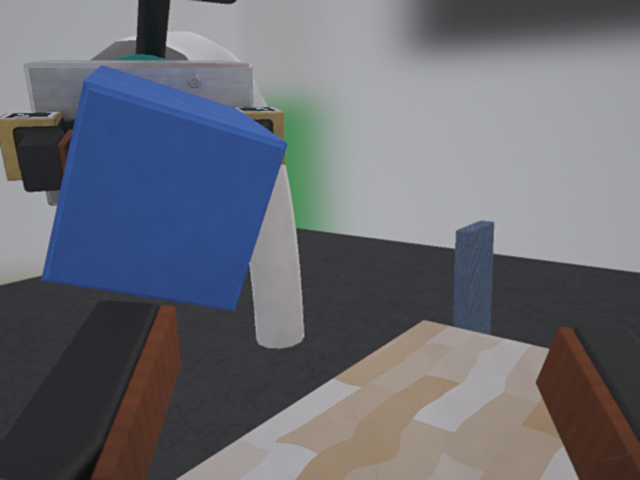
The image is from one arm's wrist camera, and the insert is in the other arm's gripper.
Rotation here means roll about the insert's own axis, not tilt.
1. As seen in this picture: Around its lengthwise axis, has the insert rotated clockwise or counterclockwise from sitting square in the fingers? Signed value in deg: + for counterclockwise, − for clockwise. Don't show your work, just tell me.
-19
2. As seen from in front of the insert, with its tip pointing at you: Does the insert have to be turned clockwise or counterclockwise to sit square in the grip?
Counterclockwise
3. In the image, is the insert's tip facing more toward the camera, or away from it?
Toward
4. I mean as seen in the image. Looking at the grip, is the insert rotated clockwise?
Yes
